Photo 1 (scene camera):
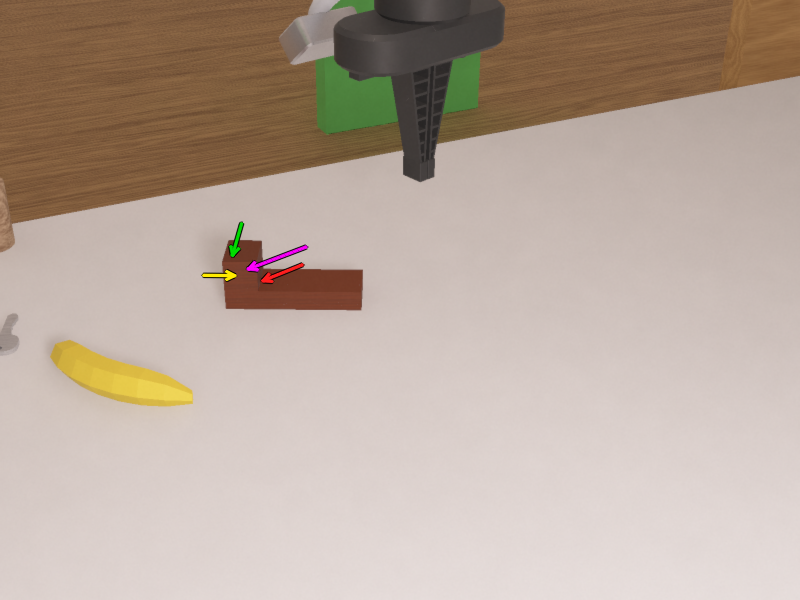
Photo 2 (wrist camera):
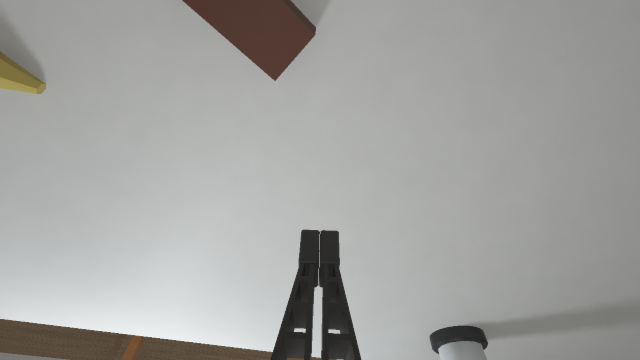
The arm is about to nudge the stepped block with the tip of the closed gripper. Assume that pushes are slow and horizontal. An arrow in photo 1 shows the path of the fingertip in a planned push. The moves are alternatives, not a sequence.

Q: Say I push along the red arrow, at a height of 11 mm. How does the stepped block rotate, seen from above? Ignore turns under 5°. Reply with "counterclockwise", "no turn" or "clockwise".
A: counterclockwise

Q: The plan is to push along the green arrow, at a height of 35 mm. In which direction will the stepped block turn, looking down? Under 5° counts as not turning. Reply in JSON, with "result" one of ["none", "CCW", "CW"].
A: {"result": "CCW"}

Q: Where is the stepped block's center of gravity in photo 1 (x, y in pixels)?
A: [280, 282]

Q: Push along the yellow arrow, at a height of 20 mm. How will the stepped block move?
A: It slides along with almost no turn.
